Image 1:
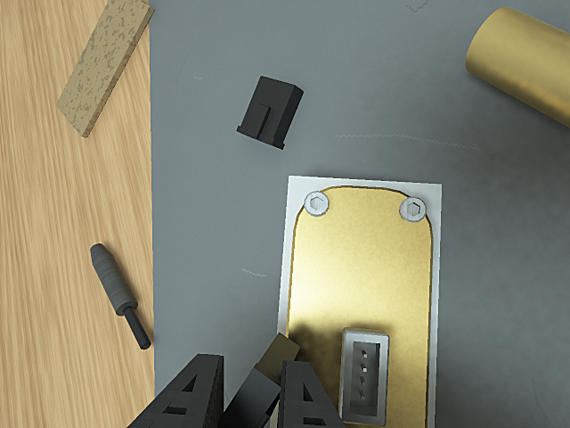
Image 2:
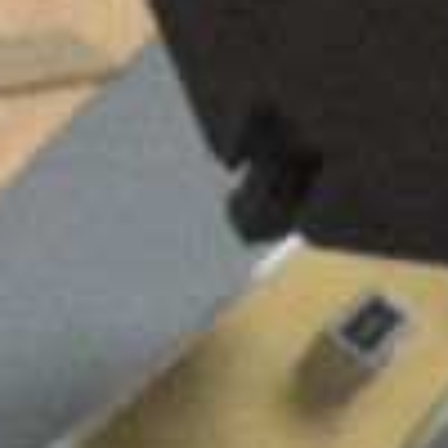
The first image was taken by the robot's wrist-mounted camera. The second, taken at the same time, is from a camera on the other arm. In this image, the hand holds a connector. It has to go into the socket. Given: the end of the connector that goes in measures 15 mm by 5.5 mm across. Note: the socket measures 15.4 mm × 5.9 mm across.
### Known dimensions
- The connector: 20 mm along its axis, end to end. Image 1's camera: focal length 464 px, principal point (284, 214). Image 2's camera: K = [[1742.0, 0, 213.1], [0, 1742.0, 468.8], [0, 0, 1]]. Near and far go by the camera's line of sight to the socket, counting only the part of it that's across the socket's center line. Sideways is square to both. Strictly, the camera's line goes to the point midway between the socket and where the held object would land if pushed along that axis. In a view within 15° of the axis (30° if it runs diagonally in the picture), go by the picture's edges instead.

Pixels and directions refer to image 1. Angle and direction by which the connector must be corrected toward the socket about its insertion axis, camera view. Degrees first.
30° counterclockwise
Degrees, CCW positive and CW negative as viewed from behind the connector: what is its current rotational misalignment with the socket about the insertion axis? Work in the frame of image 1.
-30°
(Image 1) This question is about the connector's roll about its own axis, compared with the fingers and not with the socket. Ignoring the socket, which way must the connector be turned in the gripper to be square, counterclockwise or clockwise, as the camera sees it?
It must be turned counterclockwise in the gripper.
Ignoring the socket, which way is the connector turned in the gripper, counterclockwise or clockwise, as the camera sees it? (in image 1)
It's turned clockwise in the gripper.
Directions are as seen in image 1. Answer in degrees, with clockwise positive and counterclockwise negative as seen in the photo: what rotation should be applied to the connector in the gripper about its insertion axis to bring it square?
-28°
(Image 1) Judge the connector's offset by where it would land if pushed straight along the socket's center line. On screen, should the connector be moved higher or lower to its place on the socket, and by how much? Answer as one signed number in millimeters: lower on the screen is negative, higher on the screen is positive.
-2.9 mm
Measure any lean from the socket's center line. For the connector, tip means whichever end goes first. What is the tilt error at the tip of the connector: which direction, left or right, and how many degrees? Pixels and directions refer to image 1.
Right, 8°
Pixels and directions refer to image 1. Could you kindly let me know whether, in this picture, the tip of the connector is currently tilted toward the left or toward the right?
The tip is tilted toward the right.
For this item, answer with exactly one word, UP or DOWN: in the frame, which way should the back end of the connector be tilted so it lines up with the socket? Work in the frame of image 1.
UP
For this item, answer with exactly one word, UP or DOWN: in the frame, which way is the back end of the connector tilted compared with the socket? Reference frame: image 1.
DOWN
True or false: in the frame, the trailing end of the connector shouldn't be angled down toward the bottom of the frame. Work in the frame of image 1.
True
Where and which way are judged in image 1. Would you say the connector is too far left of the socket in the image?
Yes
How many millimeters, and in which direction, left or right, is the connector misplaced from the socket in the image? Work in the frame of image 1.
20.1 mm, left
